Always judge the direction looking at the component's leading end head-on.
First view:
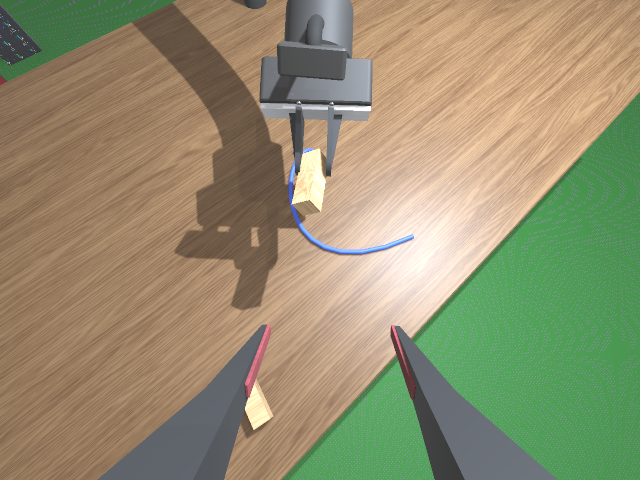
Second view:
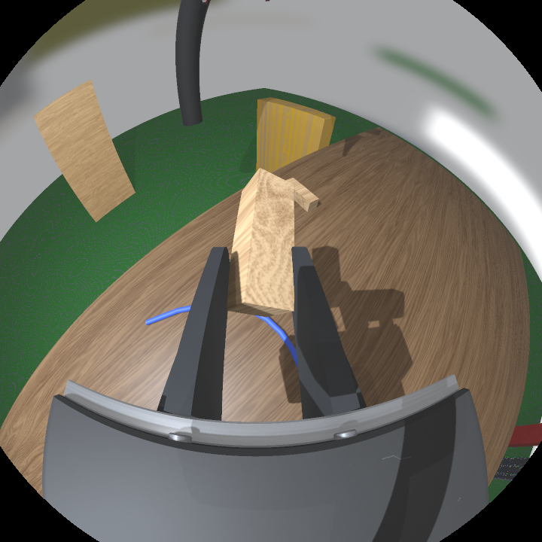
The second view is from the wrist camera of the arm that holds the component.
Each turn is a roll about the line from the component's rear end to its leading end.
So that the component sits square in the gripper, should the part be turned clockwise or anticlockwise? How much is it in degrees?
clockwise, 29 deg

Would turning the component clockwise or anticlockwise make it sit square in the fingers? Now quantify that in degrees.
clockwise, 29 deg
